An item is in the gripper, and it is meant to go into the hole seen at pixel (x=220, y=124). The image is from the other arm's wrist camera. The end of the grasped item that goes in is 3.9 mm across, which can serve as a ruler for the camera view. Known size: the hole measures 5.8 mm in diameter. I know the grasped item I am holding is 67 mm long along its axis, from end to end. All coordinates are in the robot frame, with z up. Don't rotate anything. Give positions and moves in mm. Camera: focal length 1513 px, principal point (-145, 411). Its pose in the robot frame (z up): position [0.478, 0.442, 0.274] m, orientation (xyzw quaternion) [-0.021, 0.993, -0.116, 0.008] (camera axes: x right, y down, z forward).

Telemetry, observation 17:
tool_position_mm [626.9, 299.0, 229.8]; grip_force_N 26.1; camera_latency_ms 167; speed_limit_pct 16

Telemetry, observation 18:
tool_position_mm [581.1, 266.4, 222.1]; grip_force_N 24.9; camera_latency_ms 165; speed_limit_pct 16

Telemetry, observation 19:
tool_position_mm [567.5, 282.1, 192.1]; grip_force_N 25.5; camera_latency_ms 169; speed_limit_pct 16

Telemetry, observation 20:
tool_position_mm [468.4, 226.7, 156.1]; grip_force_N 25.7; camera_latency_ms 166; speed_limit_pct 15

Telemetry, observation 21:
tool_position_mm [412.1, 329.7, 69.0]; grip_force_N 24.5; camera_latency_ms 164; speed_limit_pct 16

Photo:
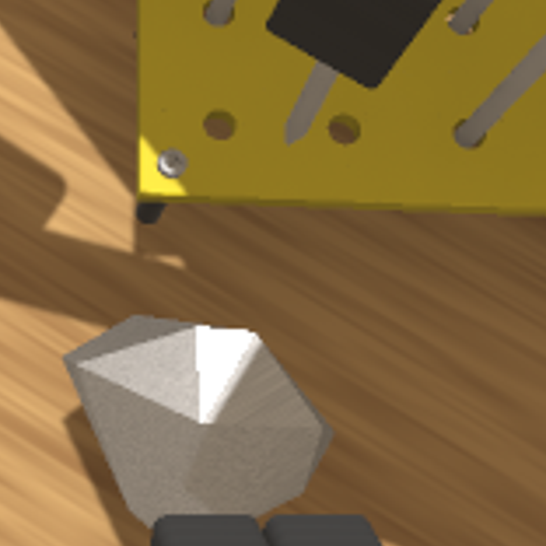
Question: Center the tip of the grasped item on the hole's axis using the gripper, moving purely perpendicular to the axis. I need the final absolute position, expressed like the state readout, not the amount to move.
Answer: [422.5, 324.1, 69.0]
